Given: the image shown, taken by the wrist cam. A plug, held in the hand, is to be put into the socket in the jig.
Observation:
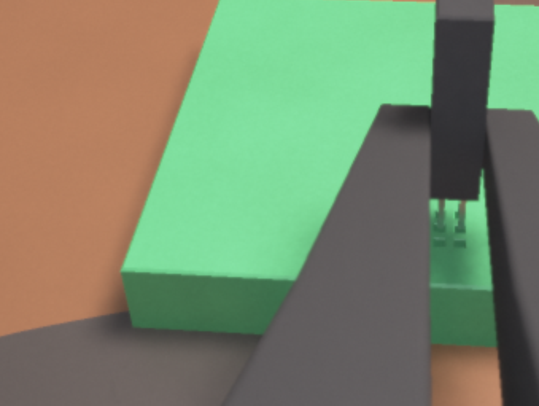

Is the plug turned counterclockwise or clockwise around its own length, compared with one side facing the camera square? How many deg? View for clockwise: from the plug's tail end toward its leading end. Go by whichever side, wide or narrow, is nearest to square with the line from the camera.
Counterclockwise, 3°
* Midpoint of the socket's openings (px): (449, 228)
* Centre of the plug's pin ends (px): (450, 212)
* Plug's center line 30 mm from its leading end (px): (464, 7)
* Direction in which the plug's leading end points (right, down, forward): [0.01, 0.80, 0.60]
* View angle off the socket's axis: 45°
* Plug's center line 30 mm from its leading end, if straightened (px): (465, 7)
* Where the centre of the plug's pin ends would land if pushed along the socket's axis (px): (449, 227)
